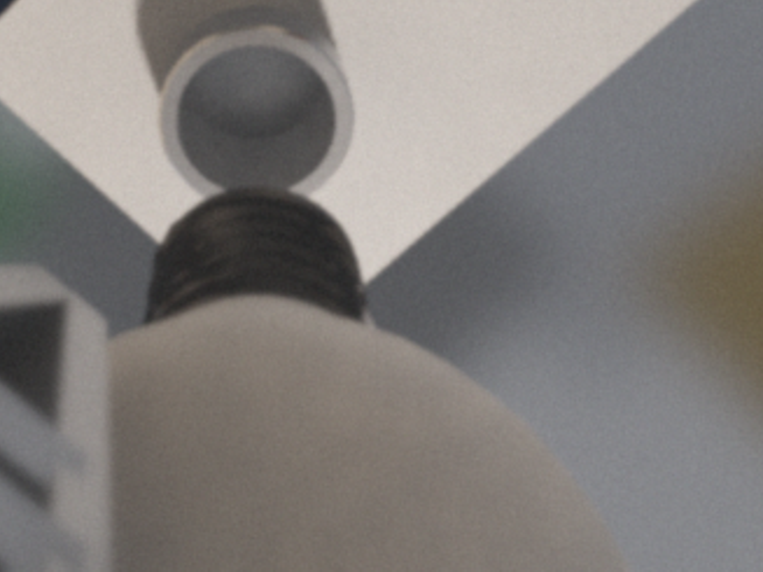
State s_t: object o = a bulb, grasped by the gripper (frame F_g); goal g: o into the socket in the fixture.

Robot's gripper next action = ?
It's lined up and straight, so slide it straight in.

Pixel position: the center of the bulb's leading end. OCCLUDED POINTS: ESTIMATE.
(257, 276)

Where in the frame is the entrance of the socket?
(256, 121)

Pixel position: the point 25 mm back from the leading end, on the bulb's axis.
(256, 510)

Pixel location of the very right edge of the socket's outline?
(336, 118)

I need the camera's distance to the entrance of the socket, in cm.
11.1 cm

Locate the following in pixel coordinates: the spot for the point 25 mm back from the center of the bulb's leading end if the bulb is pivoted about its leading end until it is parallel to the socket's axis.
(264, 509)

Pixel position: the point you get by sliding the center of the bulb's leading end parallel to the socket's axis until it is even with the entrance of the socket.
(253, 124)
